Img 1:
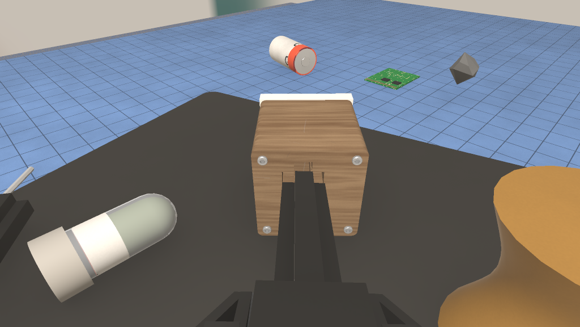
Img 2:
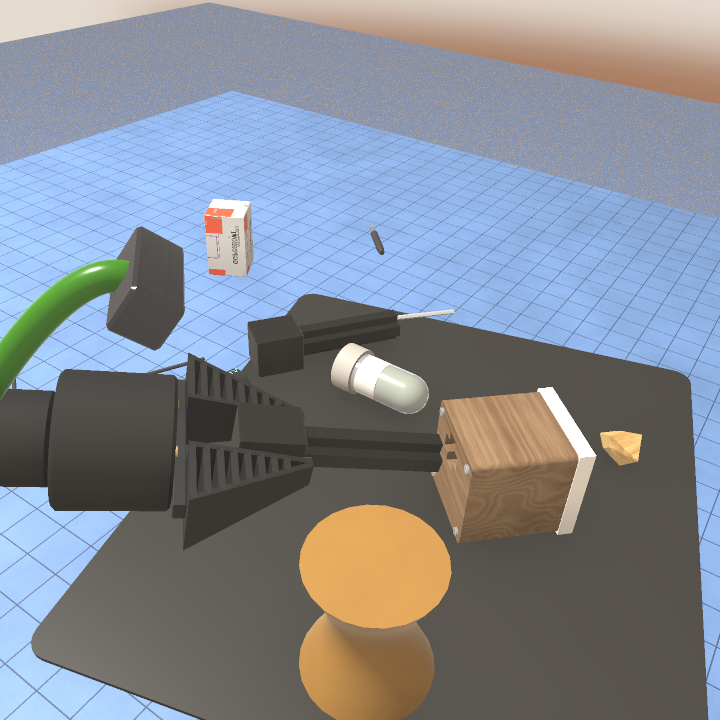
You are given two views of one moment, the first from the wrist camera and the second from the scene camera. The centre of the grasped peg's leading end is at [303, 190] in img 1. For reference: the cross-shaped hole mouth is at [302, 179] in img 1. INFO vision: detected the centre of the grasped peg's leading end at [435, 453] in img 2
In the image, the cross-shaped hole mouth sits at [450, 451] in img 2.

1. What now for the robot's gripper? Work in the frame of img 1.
Swing the grasped peg's rear end 10.9° away from the camera, pivoting on its tip. Then guide it straight in.

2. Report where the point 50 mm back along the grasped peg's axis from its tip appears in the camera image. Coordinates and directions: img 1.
[306, 258]

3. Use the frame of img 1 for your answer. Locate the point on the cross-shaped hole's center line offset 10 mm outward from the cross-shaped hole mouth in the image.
[303, 191]

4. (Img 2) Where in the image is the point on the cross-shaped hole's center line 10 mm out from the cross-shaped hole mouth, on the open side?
[433, 453]

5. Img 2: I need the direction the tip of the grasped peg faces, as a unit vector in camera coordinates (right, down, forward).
[0.96, 0.08, 0.28]

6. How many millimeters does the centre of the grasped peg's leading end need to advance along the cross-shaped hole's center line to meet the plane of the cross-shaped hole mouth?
8.6 mm

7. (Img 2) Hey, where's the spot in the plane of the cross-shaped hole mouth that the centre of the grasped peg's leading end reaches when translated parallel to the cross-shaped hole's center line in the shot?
[450, 451]

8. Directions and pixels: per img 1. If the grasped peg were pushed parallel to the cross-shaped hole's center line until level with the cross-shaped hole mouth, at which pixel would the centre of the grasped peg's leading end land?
[302, 179]

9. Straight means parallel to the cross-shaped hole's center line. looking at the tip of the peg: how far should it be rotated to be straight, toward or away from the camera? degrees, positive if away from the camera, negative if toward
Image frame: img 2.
-7.4°

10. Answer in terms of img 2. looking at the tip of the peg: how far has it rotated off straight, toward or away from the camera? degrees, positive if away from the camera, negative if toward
+7.4°
